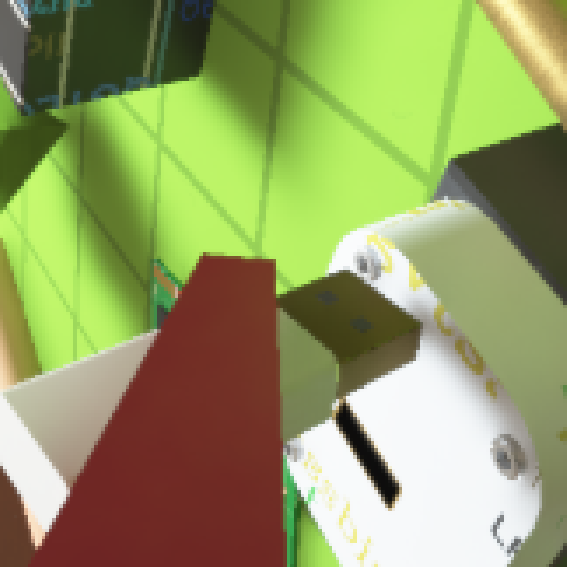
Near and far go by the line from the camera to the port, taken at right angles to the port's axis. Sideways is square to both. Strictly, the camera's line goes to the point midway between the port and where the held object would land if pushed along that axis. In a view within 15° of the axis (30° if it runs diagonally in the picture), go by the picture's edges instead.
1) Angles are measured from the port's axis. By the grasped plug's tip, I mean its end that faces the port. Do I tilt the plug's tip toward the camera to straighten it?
Yes.
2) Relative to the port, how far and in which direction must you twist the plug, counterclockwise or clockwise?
Twist it 19° clockwise.
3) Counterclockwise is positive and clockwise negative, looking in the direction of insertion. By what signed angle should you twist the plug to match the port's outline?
-19°
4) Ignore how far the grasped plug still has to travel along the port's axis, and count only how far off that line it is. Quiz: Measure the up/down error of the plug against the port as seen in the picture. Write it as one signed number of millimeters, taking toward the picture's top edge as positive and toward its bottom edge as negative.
+12.7 mm
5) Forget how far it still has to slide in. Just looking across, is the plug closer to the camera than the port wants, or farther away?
closer
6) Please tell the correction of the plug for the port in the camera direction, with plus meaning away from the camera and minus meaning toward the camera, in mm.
+22.2 mm
